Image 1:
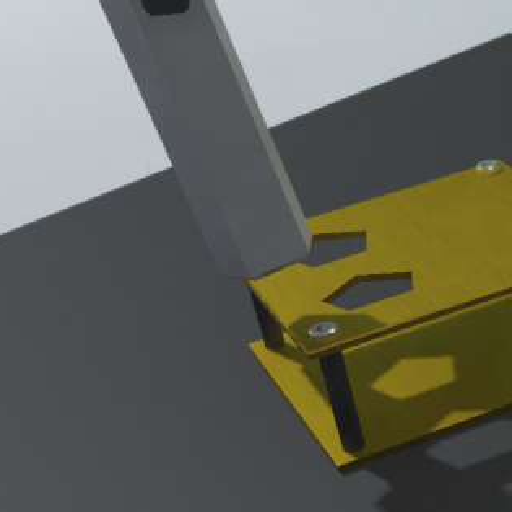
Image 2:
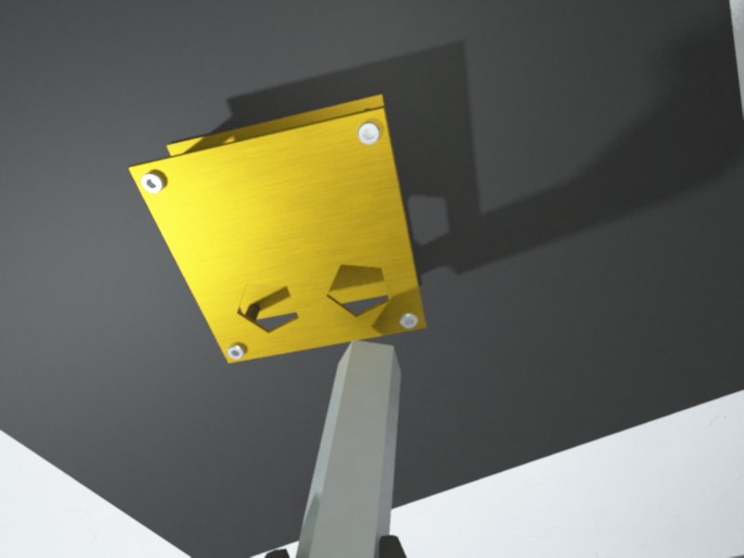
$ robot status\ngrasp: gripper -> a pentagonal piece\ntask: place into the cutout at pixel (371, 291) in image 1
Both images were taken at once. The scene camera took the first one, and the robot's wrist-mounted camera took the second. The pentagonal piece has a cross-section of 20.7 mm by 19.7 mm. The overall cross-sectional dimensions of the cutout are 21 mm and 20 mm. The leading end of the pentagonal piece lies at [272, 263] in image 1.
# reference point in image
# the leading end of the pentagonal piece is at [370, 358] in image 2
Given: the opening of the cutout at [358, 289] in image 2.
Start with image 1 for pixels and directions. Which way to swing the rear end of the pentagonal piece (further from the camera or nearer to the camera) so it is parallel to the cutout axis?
Nearer

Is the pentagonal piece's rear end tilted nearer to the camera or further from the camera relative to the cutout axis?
Further

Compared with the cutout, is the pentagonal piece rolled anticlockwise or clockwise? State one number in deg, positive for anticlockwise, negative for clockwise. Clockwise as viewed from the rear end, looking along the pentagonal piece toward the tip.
0

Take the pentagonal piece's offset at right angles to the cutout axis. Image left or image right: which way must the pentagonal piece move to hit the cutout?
Image right

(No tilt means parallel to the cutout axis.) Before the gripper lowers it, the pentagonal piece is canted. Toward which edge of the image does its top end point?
Left

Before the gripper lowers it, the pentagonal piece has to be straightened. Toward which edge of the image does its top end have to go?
Right

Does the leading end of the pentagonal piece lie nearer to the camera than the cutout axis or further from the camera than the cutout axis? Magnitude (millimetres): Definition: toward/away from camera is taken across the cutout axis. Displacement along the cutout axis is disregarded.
3.8 mm nearer

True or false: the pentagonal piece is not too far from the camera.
True
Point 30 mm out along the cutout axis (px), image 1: [340, 158]
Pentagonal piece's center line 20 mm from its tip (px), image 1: [234, 173]
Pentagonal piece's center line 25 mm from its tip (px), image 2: [360, 427]
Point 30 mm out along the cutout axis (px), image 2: [356, 348]
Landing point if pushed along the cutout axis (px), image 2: [370, 334]
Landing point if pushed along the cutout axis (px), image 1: [287, 318]

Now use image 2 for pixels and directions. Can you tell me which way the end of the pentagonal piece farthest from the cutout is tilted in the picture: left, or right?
Left

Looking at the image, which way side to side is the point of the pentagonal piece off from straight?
Right

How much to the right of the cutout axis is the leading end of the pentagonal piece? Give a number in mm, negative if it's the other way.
4.3

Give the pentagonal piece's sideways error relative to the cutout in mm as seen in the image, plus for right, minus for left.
+4.3 mm
